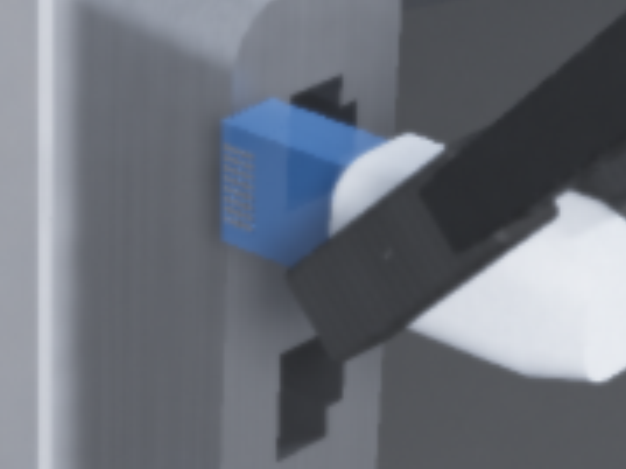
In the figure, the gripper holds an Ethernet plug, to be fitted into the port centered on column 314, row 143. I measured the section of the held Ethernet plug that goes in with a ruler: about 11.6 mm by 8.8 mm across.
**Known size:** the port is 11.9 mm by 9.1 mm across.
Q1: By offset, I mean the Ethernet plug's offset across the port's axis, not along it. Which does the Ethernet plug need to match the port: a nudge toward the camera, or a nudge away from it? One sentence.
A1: It needs a nudge away from the camera.
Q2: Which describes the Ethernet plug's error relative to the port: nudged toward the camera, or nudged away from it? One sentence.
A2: It's nudged toward the camera.
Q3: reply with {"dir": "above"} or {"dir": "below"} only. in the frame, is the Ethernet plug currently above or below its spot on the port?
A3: {"dir": "below"}
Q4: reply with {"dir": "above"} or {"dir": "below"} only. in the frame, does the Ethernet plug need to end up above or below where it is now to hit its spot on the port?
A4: {"dir": "above"}
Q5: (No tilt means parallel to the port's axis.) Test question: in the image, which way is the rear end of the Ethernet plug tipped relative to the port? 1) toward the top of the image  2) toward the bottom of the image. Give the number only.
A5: 1
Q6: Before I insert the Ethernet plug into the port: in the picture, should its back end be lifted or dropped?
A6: Dropped
